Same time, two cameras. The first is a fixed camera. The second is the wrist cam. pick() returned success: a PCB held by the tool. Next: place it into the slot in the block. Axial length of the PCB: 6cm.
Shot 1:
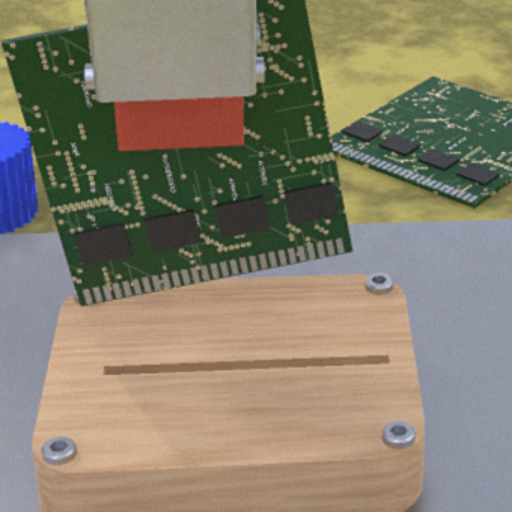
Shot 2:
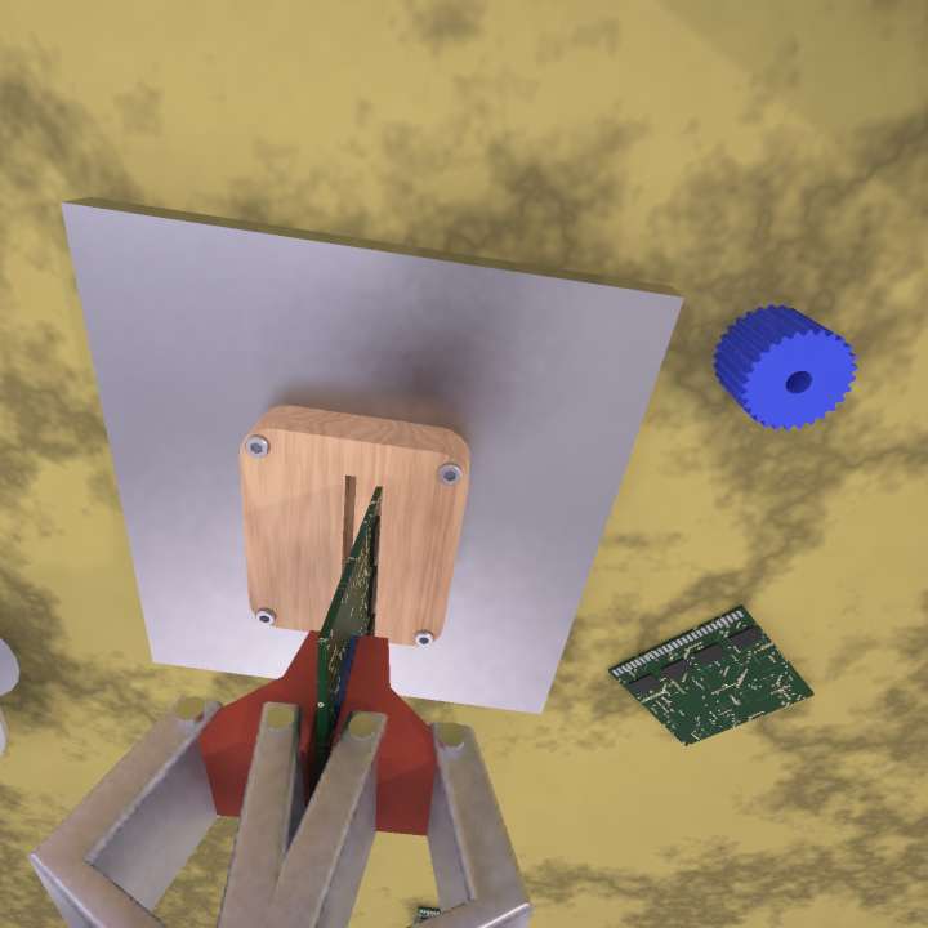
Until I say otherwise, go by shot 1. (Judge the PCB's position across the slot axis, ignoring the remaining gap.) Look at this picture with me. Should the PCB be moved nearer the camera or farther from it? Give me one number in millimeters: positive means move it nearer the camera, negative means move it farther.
+11 mm

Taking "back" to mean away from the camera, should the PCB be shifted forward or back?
forward

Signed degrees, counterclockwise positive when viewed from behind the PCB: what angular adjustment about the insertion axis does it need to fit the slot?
-3

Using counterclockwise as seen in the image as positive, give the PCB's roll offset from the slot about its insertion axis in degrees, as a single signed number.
3

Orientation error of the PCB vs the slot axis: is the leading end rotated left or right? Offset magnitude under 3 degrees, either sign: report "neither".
Right

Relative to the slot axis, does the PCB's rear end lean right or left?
Left

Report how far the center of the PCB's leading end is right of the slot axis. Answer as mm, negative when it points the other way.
-5

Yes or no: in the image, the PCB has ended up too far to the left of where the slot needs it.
Yes
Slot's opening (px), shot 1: x=247, y=364
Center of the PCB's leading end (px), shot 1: x=217, y=277
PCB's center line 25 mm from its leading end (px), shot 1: x=192, y=173
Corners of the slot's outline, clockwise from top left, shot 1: x=104, y=366, x=388, y=354, x=389, y=363, x=102, y=375
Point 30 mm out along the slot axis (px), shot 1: x=243, y=239
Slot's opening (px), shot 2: x=346, y=557
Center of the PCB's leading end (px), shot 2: x=374, y=581
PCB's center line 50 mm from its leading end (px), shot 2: x=333, y=726
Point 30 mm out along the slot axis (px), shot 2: x=321, y=634
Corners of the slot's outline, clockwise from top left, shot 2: x=345, y=475, x=356, y=476, x=348, y=625, x=338, y=624
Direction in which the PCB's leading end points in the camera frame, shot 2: [0.03, -0.36, 0.93]
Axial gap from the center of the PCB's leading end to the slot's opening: 15 mm
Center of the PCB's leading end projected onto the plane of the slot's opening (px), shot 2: x=383, y=547
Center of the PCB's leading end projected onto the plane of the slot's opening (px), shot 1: x=220, y=335
